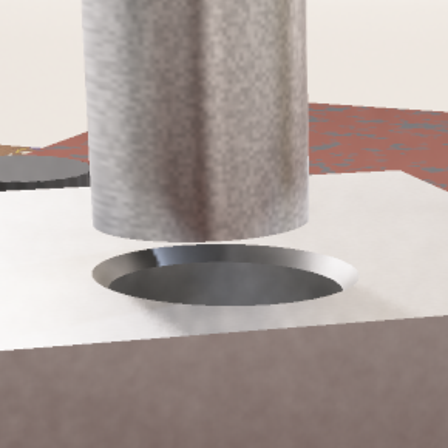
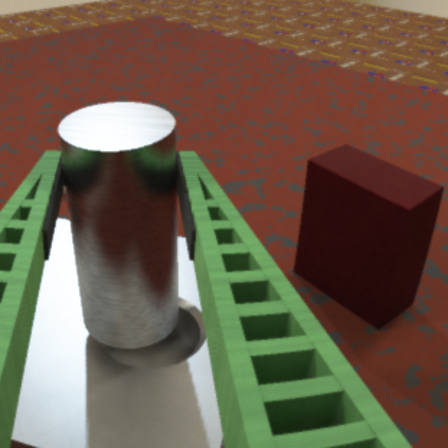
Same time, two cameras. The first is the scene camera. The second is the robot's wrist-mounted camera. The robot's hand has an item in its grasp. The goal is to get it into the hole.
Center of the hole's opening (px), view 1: [225, 273]
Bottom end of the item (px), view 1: [200, 220]
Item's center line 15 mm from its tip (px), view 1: [197, 99]
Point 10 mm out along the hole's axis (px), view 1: [226, 193]
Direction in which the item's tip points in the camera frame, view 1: [0.02, 0.93, 0.37]
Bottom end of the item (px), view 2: [130, 314]
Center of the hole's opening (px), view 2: [149, 327]
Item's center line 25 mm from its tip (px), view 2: [125, 248]
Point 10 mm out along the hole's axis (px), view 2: [149, 303]
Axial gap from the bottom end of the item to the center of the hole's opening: 6 mm
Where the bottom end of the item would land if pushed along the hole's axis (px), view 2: [131, 328]
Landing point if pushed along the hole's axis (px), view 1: [200, 264]

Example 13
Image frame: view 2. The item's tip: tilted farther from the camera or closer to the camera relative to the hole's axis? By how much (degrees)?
1° farther

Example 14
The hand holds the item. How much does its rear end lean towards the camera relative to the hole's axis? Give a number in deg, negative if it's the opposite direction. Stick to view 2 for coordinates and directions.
1

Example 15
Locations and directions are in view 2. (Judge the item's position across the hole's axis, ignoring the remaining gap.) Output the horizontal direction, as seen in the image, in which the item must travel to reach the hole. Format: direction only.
right

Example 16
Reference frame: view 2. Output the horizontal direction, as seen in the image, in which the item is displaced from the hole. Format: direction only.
left

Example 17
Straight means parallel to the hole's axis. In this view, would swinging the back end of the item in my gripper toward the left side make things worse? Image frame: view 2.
Yes
